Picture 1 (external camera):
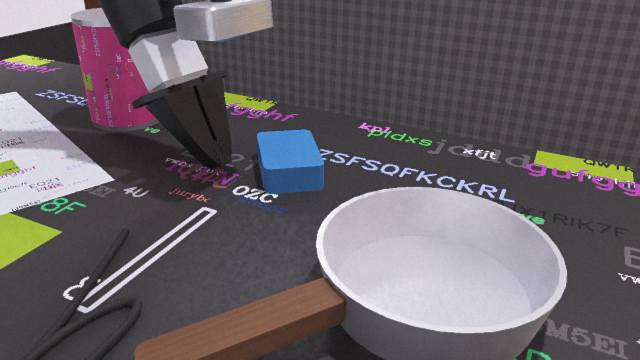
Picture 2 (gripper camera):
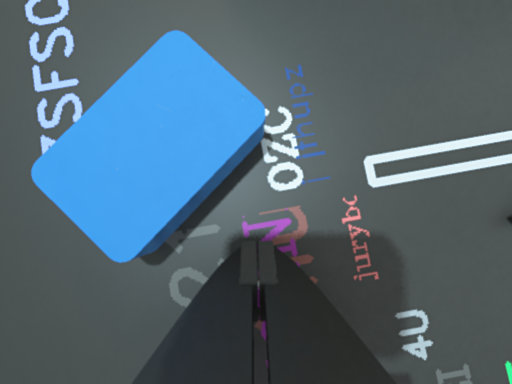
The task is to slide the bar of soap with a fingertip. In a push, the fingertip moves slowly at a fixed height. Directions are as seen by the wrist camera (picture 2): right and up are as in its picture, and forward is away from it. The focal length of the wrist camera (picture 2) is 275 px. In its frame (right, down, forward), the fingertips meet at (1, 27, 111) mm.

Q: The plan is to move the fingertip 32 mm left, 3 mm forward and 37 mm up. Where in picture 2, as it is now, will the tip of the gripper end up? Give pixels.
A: (179, 167)

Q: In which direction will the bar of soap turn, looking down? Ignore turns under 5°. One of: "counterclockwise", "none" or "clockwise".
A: none

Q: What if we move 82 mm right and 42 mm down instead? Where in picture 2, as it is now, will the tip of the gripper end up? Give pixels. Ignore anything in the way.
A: (459, 362)
